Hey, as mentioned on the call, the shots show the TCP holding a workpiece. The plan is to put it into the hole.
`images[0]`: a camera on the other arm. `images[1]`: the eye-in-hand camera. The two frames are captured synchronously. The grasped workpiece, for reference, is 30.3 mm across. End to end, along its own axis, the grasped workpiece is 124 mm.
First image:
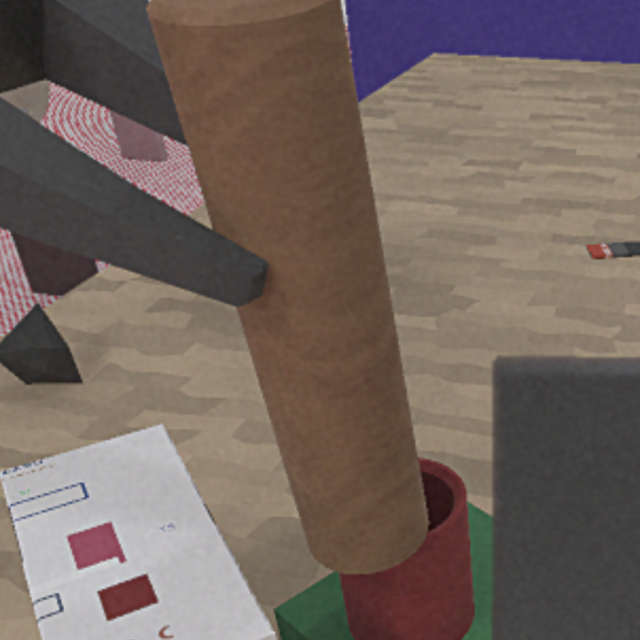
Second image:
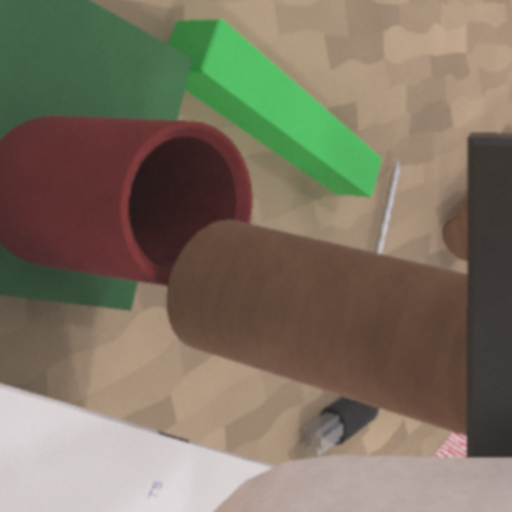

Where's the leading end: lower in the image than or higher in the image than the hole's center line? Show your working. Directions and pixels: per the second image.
Leading end at (213, 282), hole at (193, 205)
Gap along the axis ≈ 2.4 mm
Pushed straight in, it lands at (206, 281)
Its miss has a component of 74.3 px toward the bottom of the picture
Scale that way ≈ 4.41 px/mm
Offset = 74.3 / 4.41 = 16.8 mm
Final answer: lower
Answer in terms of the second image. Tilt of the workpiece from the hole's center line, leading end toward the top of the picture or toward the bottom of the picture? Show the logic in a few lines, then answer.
Leading end at (213, 282)
50 mm back along its center line: (401, 334)
If it were straight, that would be at (402, 312)
The difference has a component of 22.7 px toward the bottom of the picture
At about 4.95 px/mm, that's 22.7 / 4.95 = 4.6 mm
Its tail end leans asin(4.6 / 50) = 5° that way, so its leading end points toward the top of the picture
Final answer: up
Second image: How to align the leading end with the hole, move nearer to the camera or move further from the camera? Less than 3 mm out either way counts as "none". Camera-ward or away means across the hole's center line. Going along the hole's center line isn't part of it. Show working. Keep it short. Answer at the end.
The second image: leading end at (213, 282), hole at (193, 205)
The first image: leading end at (369, 533), hole at (397, 497)
Let g be the gap along the axis, d the offset away from the second image's camera, and s the offset downward in the second image
s ≈ 16.8 mm
In the second image it looks 6.0 mm out along the axis: 0.7 g + 0.71 d - 0.05 s = 6.0
In the first image it looks -8.2 mm out along the axis: 0.79 g - 0.46 d - 0.4 s = -8.2
Solving: g = 2.4 mm, d = 7.3 mm
Final answer: nearer
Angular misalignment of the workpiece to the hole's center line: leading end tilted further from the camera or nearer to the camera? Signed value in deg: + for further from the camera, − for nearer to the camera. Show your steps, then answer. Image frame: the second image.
Leading end at (213, 282)
50 mm back along its center line: (401, 334)
If it were straight, that would be at (402, 312)
The difference has a component of 3.5 px further from the camera
At about 2.42 px/mm, that's 3.5 / 2.42 = 1.4 mm
Its tail end leans asin(1.4 / 50) = 2° that way, so its leading end points nearer to the camera
Final answer: -2
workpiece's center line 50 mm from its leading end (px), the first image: (331, 369)
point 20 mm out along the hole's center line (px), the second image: (264, 212)
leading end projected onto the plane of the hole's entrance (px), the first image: (370, 541)
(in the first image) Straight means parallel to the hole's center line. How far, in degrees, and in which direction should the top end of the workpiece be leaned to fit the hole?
3° to the right
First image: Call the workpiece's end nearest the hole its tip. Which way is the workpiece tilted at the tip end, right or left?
Right
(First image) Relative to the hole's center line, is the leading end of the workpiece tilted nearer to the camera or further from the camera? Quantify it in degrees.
further, 5°
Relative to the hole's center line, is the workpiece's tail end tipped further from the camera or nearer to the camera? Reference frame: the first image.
nearer
